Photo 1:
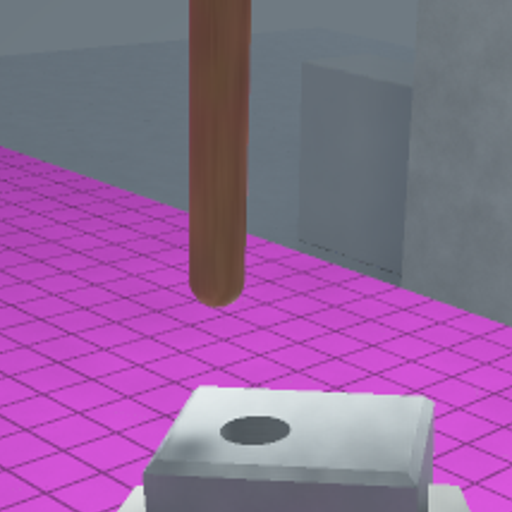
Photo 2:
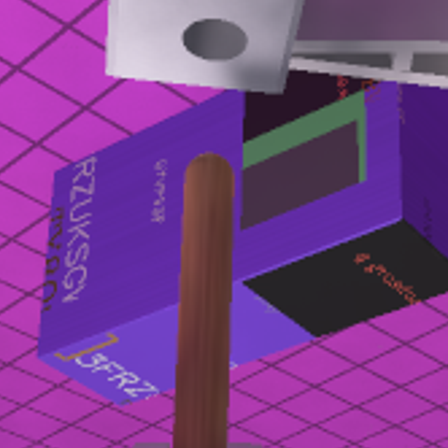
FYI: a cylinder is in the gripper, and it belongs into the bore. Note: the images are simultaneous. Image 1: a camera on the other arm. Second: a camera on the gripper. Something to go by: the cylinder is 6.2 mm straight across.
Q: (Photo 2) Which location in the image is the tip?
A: (210, 158)

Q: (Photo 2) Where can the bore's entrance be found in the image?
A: (215, 40)

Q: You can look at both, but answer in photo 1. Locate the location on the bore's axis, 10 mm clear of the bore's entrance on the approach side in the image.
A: (250, 351)

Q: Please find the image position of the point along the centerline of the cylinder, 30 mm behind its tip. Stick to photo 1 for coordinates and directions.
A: (220, 26)

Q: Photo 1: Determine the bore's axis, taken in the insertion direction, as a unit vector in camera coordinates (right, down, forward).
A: [-0.01, 0.88, 0.47]

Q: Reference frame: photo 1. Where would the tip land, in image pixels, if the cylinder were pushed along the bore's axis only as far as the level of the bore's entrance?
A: (224, 429)

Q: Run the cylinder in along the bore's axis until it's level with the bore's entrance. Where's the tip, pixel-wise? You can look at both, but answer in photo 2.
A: (214, 58)

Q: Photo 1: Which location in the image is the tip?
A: (216, 305)

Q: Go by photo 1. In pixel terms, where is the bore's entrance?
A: (255, 430)

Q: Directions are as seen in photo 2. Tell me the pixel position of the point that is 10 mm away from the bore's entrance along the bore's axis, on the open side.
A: (212, 105)

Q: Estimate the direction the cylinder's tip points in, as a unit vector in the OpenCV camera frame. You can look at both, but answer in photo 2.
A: [-0.01, -0.89, 0.45]

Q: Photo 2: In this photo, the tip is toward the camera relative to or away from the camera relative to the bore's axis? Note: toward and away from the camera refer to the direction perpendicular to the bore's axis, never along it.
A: away

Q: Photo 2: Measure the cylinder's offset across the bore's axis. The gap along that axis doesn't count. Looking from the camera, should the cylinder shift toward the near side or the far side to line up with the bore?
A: Near side

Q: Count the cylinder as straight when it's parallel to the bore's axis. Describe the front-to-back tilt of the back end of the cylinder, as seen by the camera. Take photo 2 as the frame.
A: Leaning toward the camera

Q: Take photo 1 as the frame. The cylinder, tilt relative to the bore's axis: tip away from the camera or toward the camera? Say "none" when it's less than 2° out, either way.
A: none

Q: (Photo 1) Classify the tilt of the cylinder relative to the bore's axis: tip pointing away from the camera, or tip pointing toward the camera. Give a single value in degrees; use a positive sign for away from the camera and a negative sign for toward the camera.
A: 1

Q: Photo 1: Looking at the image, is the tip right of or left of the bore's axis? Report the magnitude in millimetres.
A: left, 3.6 mm

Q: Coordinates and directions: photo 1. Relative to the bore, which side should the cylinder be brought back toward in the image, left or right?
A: Right
